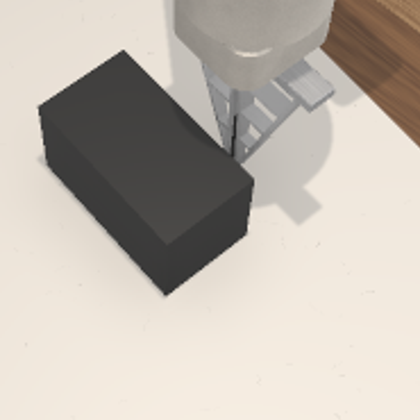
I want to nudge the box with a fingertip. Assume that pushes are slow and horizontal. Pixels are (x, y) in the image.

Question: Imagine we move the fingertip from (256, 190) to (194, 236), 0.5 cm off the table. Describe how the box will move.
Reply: It slides, and turns clockwise by about 20° (seen from above).
